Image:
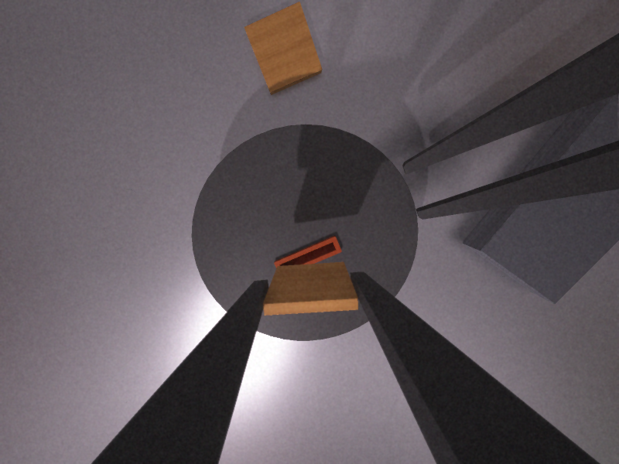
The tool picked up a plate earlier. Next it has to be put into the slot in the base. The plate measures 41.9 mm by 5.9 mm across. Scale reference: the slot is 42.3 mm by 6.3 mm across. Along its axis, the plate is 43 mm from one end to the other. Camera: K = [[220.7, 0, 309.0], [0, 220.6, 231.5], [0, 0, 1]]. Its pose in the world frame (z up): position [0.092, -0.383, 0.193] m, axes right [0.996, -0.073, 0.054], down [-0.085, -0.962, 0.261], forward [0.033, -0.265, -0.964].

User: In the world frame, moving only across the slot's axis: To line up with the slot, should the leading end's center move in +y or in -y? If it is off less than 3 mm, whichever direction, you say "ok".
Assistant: ok
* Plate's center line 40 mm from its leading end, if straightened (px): (316, 304)
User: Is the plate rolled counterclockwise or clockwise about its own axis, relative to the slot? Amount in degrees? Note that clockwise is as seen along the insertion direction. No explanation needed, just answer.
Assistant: Clockwise, 19°
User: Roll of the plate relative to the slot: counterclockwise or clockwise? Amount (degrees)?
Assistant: Clockwise, 19°
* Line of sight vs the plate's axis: 23°
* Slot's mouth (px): (307, 257)
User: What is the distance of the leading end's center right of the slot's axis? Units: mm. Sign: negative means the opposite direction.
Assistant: 0.9
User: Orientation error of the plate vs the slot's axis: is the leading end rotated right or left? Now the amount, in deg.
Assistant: Right, 3°
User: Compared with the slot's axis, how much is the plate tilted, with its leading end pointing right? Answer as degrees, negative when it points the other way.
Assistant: 3
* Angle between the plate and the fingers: 3°
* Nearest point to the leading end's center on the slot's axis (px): (309, 270)
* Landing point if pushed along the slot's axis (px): (308, 255)
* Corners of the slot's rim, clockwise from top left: (279, 264), (332, 242), (336, 249), (283, 272)
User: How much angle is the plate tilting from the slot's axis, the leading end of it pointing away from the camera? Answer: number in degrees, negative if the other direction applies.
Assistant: 2
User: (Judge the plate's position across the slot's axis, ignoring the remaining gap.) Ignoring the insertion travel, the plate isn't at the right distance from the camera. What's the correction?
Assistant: Move it farther from the camera.
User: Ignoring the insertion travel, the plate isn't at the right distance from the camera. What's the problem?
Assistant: It's too close to the camera.
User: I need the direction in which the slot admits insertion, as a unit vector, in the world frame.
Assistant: [0.00, 0.00, -1.00]
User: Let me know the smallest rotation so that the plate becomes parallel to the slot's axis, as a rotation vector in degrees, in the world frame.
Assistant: [2, 3, 0]
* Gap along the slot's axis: 22.8 mm
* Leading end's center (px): (310, 268)
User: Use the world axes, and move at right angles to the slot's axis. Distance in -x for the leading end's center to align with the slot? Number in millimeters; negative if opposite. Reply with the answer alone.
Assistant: 0.9
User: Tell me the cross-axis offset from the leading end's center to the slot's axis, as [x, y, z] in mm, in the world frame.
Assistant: [-0.9, -1.6, 0.0]
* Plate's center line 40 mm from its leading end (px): (310, 302)
